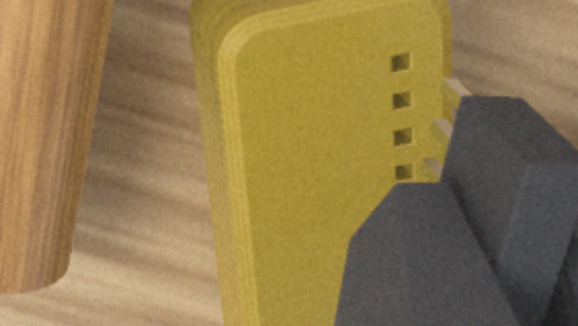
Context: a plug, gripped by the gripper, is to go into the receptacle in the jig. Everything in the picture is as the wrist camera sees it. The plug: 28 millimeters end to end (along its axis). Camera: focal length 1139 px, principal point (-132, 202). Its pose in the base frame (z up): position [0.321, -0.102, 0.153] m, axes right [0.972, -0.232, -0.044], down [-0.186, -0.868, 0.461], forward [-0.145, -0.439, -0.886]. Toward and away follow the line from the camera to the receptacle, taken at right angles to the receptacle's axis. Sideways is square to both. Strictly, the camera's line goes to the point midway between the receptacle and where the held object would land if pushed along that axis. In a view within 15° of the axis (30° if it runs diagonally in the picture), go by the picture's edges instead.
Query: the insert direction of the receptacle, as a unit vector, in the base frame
[0.00, 0.00, -1.00]
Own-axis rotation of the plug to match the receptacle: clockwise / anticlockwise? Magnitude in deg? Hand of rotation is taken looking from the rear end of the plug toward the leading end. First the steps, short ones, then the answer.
Across its leading end, its midline runs from (421, 163) to (434, 164)
Matched to the receptacle, that would run from (420, 164) to (434, 162)
So it's rolled about 14° clockwise
So: Anticlockwise, 14 degrees
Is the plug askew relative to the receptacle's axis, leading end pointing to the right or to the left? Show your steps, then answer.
Leading end at (427, 163)
20 mm back along its center line: (493, 247)
If it were straight, that would be at (502, 246)
The difference has a component of 7.6 px to the left
At about 10.36 px/mm, that's 7.6 / 10.36 = 0.7 mm
Its rear end leans asin(0.7 / 20) = 2° that way, so its leading end points to the right
So: Right
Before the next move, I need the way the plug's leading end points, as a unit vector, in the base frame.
[0.05, 0.00, -1.00]
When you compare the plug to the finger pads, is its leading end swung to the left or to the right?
Right
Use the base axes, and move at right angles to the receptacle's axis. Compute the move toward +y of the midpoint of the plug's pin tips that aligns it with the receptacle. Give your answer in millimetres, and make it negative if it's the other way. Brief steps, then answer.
Move to the right ≈ 0.0 mm, along [0.84, 0.54, 0.00]
Move away from the viewer ≈ 0.0 mm, along [0.54, -0.84, 0.00]
y: 0.0 × 0.54 + 0.0 × -0.84 = 0.0 mm
So: 0.0
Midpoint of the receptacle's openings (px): (404, 137)
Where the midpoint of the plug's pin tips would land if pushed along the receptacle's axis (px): (404, 137)
